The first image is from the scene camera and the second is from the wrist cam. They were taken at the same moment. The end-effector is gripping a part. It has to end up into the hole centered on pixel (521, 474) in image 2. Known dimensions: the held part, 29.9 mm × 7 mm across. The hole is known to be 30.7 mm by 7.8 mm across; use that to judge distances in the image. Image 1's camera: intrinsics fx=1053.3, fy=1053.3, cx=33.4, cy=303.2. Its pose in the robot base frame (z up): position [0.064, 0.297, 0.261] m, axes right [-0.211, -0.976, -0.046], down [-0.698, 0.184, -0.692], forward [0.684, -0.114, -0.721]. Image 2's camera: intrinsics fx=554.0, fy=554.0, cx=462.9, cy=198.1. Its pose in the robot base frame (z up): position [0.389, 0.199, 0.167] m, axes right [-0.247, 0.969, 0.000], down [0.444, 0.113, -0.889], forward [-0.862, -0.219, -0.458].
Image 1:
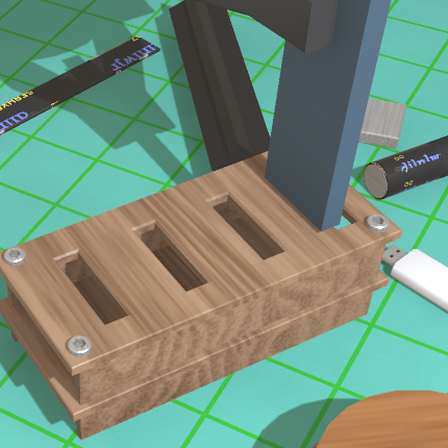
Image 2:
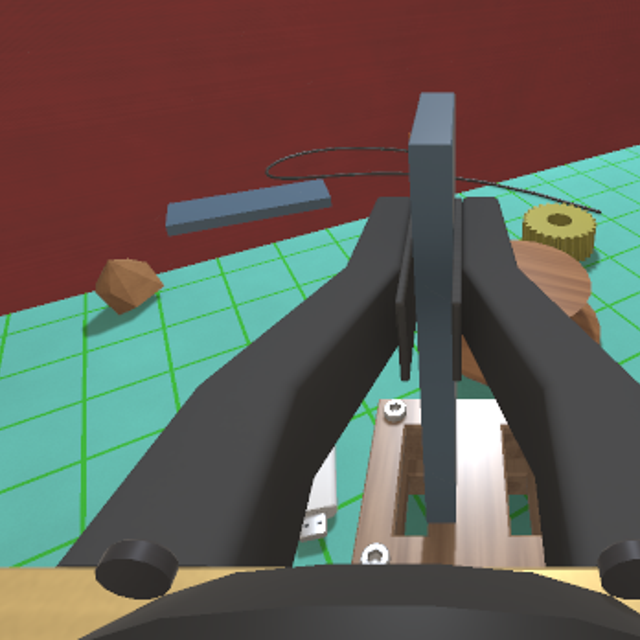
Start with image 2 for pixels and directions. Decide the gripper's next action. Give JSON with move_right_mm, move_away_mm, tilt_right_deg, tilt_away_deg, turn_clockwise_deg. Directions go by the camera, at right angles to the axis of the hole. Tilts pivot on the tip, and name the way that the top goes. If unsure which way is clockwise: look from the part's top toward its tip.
{"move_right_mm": 20.3, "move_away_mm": 0.4, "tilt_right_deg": 0, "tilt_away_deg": -1, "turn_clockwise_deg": 0}

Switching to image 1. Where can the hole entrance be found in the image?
[245, 224]

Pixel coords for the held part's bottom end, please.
[300, 200]

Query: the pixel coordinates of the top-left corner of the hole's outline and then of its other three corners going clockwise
[207, 200], [228, 192], [285, 249], [263, 258]

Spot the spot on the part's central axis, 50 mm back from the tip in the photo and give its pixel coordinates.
[326, 66]

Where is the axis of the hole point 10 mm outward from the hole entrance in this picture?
[248, 200]

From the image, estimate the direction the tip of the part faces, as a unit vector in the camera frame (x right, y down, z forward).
[0.04, 0.69, 0.73]

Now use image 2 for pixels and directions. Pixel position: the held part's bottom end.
[443, 467]

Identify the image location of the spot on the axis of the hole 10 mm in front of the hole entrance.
[523, 448]

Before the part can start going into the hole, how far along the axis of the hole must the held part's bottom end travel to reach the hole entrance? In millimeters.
2 mm

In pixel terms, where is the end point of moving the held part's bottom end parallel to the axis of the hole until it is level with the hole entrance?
[443, 472]

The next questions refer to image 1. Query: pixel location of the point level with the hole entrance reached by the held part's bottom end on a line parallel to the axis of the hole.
[300, 204]
